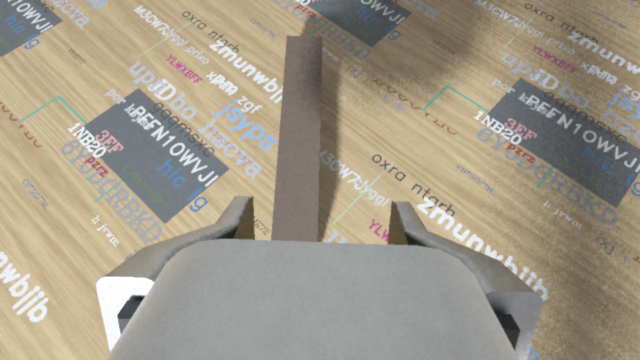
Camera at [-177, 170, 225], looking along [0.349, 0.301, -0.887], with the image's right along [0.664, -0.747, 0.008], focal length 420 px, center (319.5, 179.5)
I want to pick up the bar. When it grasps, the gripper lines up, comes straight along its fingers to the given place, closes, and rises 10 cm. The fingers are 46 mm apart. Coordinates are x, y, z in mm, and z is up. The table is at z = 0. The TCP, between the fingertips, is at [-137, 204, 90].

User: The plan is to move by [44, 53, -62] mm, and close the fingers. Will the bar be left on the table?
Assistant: No

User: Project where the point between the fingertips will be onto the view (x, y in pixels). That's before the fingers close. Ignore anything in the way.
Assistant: [300, 150]

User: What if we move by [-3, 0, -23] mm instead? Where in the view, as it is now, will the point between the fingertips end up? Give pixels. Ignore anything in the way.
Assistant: [316, 251]

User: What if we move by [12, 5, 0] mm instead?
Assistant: [333, 192]

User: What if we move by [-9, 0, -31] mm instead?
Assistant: [306, 268]
